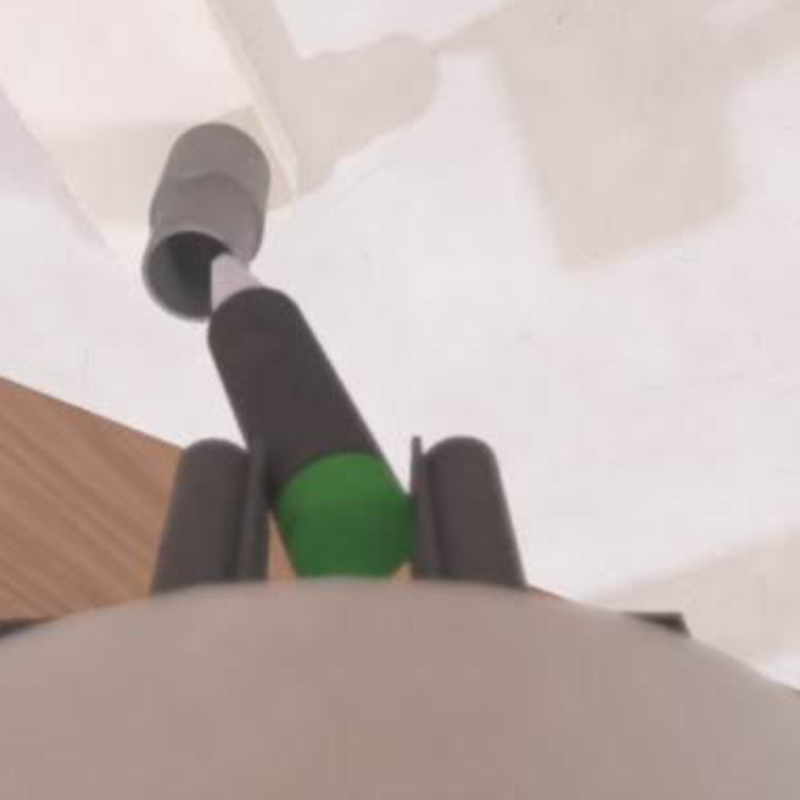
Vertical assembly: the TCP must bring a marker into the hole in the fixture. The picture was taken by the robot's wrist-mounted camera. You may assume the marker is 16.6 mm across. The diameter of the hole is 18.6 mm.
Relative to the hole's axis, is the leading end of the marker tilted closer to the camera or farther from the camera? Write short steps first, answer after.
Leading end at (216, 249)
50 mm back along its center line: (277, 377)
If it were straight, that would be at (184, 393)
The difference has a component of 31.6 px closer to the camera
At about 5.49 px/mm, that's 31.6 / 5.49 = 5.8 mm
Its back end leans asin(5.8 / 50) = 7° that way, so its leading end points farther from the camera
So: farther
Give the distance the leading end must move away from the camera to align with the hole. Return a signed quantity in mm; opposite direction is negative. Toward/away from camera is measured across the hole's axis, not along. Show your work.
Leading end at (216, 249), hole at (194, 275)
Gap along the axis ≈ 0.4 mm
Pushed straight in, it lands at (216, 248)
Its miss has a component of 32.5 px closer to the camera
Scale that way ≈ 4.67 px/mm
Offset = 32.5 / 4.67 = 7.0 mm
So: 7.0
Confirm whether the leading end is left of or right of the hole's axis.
right
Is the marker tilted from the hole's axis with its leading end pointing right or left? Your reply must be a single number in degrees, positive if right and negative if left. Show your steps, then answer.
Leading end at (216, 249)
50 mm back along its center line: (277, 377)
If it were straight, that would be at (184, 393)
The difference has a component of 85.2 px right
At about 6.62 px/mm, that's 85.2 / 6.62 = 12.9 mm
Its back end leans asin(12.9 / 50) = 15° that way, so its leading end points left
So: -15
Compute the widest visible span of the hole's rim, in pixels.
96 px
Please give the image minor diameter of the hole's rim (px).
84 px
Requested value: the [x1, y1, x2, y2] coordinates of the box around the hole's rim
[147, 231, 241, 317]
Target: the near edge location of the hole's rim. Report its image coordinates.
(204, 233)
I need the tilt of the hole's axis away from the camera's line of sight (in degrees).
28 deg
